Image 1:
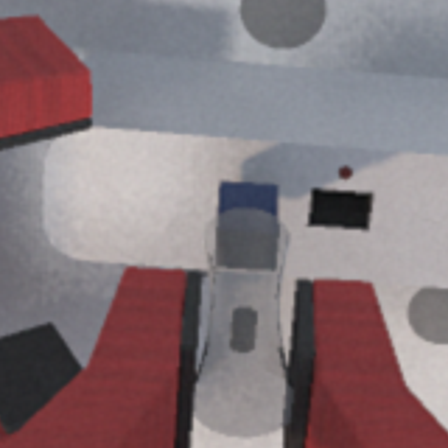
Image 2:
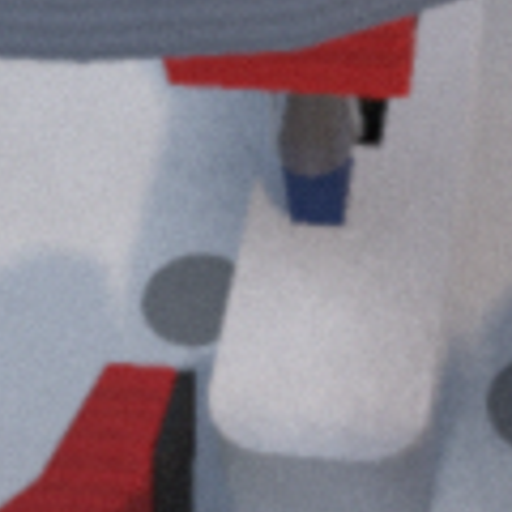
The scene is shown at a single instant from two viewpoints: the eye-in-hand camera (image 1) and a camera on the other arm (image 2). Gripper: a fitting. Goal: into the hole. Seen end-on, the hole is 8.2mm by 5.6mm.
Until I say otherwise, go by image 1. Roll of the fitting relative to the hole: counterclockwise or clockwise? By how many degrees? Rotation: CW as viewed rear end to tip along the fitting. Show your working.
Across its tip, its midline runs from (218, 197) to (276, 201)
Matched to the hole, that would run from (218, 196) to (276, 201)
So it's rolled about 1° counterclockwise
So: 1 degree counterclockwise

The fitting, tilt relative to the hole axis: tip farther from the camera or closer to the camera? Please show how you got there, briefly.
If it were straight, the fitting would be seen about 30° from end-on
It's seen about 28° from end-on
Its rear end leans 30 - 28 = 2° closer to the camera, so its tip points farther from the camera
So: farther

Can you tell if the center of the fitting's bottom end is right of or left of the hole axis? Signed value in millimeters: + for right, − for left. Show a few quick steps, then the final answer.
Tip at (247, 199), hole at (340, 209)
Gap along the axis ≈ 2.5 mm
Pushed straight in, it lands at (247, 190)
Its miss has a component of 92.0 px left
Scale that way ≈ 7.25 px/mm
Offset = 92.0 / 7.25 = 12.7 mm
So: -12.7

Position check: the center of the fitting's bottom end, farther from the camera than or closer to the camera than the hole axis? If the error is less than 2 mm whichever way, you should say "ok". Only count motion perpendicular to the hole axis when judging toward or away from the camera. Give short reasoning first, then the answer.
Image 1: tip at (247, 199), hole at (340, 209)
Image 2: tip at (322, 195), hole at (358, 113)
Let g be the gap along the axis, d the offset away from image 1's camera, and s the offset to the right in image 1
s ≈ -12.7 mm
In image 1 it looks -2.5 mm out along the axis: 0.5 g + 0.86 d + 0.06 s = -2.5
In image 2 it looks -8.2 mm out along the axis: 0.63 g - 0.04 d + 0.78 s = -8.2
Solving: g = 2.5 mm, d = -3.5 mm
So: closer

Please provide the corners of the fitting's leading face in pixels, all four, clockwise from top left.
(219, 179), (278, 183), (275, 218), (217, 214)

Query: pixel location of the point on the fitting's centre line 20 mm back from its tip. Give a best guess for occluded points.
(245, 276)

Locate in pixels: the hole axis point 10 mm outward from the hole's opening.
(344, 247)

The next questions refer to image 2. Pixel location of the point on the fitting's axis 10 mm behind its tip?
(315, 135)

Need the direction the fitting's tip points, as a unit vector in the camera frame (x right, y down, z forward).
[0.00, 0.62, 0.78]

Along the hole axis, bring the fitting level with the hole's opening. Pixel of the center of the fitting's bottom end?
(324, 209)
